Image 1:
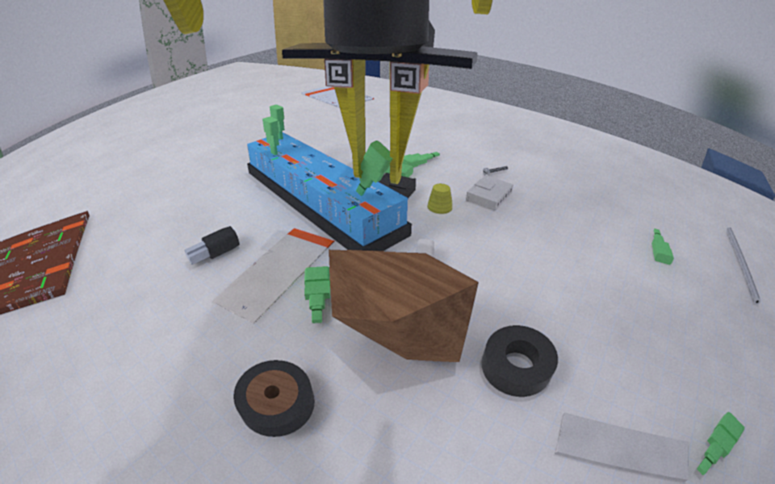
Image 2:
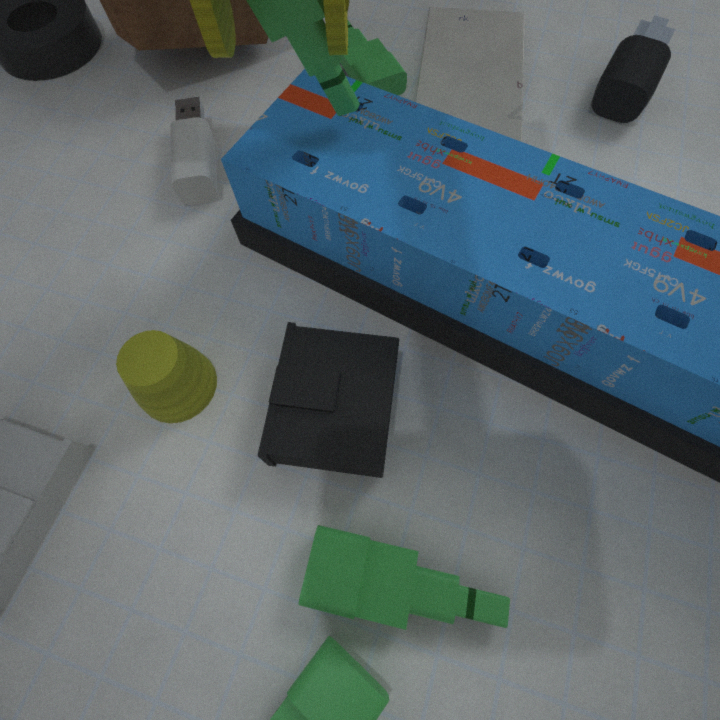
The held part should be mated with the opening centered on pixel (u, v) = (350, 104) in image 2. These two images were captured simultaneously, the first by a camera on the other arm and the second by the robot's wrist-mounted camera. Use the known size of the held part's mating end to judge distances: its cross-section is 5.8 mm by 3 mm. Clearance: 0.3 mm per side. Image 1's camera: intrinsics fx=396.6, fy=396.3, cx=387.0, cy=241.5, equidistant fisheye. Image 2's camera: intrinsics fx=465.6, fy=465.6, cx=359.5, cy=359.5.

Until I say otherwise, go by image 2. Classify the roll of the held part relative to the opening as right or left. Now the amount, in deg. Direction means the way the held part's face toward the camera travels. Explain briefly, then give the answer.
Across its lower end, its midline runs from x=339, y=113 to x=358, y=106
Matched to the opening, that would run from x=340, y=111 to x=357, y=108
So it's rolled about 11° right
Final answer: 11° right
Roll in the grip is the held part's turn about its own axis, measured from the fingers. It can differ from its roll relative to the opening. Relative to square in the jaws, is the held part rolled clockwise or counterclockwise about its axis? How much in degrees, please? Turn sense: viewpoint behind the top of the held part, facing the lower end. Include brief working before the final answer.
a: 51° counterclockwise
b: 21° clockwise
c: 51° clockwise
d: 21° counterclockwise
Across its lower end, its midline runs from x=339, y=113 to x=358, y=106
Square in the fingers, that would run from x=338, y=115 to x=359, y=104
So it's rolled about 21° clockwise
Final answer: b
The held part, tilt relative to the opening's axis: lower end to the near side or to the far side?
near side
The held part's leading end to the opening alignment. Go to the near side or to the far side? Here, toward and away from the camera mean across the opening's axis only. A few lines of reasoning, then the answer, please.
Image 2: lower end at x=348, y=110, opening at x=350, y=104
Image 1: lower end at x=359, y=192, opening at x=355, y=204
Let g be the gap along the axis, d the offset away from image 2's camera, and s the offset to the right in image 2
s ≈ -0.6 mm
In image 2 it looks -1.2 mm out along the axis: 0.79 g + 0.61 d = -1.2
In image 1 it looks 7.5 mm out along the axis: 0.85 g - 0.49 d + 0.18 s = 7.5
Solving: g = 4.5 mm, d = -7.8 mm
Final answer: far side
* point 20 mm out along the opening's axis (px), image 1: x=354, y=177
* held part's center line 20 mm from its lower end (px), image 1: x=369, y=173
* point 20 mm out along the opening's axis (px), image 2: x=346, y=20
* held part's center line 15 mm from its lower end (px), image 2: x=314, y=47
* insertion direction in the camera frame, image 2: [0.03, 0.40, 0.92]
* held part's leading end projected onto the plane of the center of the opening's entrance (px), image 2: x=349, y=126
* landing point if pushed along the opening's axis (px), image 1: x=359, y=198
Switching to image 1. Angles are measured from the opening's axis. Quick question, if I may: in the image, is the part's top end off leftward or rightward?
It is off 20° rightward.
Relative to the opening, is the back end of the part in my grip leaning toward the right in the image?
Yes
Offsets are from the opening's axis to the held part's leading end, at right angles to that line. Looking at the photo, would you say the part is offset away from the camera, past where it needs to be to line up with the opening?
Yes
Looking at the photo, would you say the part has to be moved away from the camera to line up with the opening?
No
